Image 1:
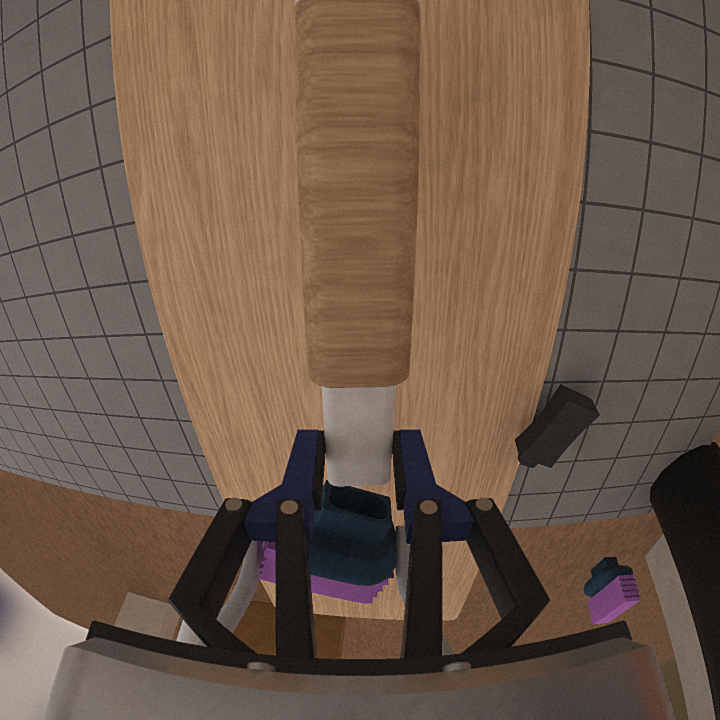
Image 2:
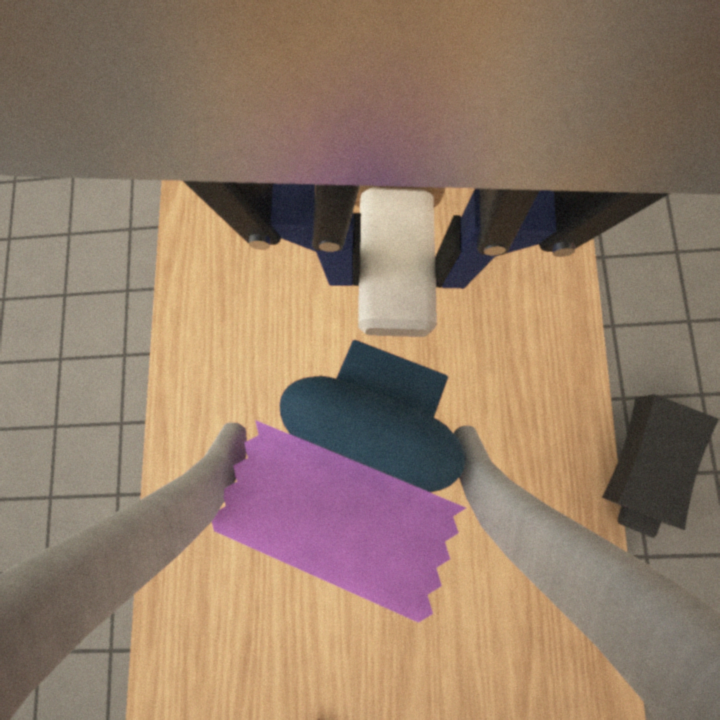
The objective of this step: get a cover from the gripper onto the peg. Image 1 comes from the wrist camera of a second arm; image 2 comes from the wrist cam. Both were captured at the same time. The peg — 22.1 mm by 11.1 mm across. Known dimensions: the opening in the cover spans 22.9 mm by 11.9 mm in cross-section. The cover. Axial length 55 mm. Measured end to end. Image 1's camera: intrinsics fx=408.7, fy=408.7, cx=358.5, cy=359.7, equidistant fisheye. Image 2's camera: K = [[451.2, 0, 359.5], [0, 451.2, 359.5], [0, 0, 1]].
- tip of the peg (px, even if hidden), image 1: (359, 478)
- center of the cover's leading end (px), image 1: (358, 502)
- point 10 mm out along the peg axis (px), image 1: (359, 497)
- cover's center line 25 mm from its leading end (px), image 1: (336, 540)
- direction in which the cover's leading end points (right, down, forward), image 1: [0.36, -0.83, -0.42]
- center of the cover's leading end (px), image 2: (398, 364)
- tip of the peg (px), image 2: (397, 332)
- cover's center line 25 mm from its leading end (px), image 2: (363, 450)
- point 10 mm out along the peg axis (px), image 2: (397, 366)
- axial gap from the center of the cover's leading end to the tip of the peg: 10.1 mm
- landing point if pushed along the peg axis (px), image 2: (397, 329)
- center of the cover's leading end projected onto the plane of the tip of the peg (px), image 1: (358, 483)

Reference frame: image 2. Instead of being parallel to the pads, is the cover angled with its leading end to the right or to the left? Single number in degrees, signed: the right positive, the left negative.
21

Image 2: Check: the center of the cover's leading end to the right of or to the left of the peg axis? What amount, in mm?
0.2 mm right

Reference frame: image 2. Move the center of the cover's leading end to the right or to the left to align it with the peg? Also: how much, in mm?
0.2 mm left

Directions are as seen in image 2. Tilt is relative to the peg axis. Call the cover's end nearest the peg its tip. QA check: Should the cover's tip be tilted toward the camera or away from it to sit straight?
The tip should be tilted 4° toward the camera.

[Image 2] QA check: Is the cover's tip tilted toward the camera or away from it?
The tip is tilted 4° away from the camera.

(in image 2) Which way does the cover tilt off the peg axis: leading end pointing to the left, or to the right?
right

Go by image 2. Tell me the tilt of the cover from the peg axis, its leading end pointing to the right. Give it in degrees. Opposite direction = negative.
21

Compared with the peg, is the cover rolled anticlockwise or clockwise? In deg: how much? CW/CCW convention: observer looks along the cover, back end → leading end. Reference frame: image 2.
3° anticlockwise

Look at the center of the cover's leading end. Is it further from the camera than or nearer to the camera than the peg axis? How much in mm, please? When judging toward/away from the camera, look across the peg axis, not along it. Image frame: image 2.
2.7 mm nearer

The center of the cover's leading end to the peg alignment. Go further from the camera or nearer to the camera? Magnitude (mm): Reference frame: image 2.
2.7 mm further

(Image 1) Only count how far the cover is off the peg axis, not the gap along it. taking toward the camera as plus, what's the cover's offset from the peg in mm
+2.7 mm

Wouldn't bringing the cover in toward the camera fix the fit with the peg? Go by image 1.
No

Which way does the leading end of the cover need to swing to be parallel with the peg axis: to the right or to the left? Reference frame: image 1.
left

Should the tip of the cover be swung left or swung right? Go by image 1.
It should be swung left.

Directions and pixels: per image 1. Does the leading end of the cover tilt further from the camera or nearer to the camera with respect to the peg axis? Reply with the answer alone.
further
